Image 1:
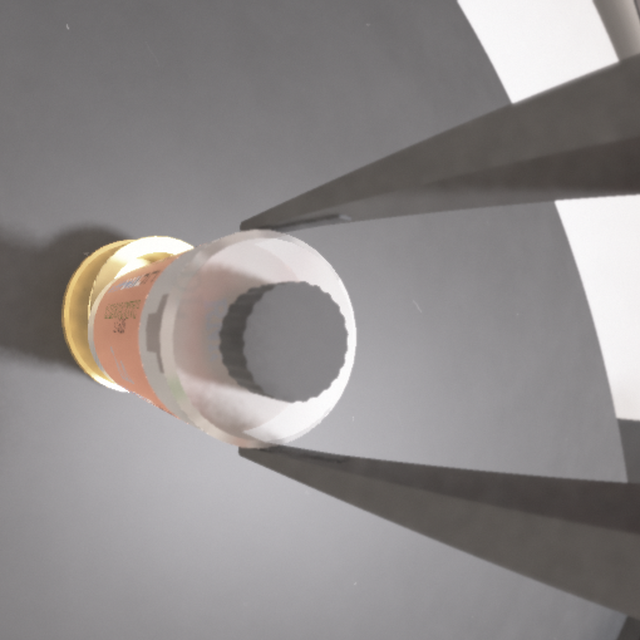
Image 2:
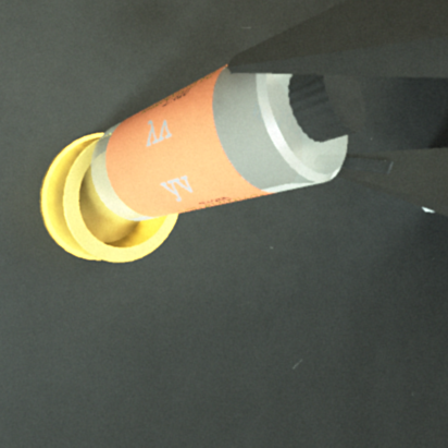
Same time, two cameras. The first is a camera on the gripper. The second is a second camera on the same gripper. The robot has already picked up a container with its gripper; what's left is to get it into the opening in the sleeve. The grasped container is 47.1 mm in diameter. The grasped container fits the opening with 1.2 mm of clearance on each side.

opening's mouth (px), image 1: (163, 314)
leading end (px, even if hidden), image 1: (148, 330)
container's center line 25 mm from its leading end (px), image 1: (167, 332)
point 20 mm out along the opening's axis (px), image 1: (188, 312)
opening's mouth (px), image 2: (128, 195)
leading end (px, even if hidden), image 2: (135, 170)
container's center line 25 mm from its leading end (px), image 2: (166, 159)
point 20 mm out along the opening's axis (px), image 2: (149, 195)
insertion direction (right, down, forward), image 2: [-0.64, 0.13, 0.75]
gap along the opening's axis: 7 mm
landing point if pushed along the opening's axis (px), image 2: (128, 171)
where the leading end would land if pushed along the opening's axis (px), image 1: (141, 330)
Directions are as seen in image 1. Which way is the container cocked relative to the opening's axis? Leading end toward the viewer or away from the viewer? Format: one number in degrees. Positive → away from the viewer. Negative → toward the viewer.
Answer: 11
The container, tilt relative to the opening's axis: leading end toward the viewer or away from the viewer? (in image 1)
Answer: away
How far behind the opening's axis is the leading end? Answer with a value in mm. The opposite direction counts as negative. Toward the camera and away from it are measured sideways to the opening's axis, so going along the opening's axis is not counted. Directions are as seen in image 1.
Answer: -10
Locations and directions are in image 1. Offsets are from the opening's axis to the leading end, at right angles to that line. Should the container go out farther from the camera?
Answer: Yes
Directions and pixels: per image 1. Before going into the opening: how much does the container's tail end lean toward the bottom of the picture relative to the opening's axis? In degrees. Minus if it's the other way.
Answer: 1
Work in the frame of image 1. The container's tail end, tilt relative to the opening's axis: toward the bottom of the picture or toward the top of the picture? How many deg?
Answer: 1 degree down
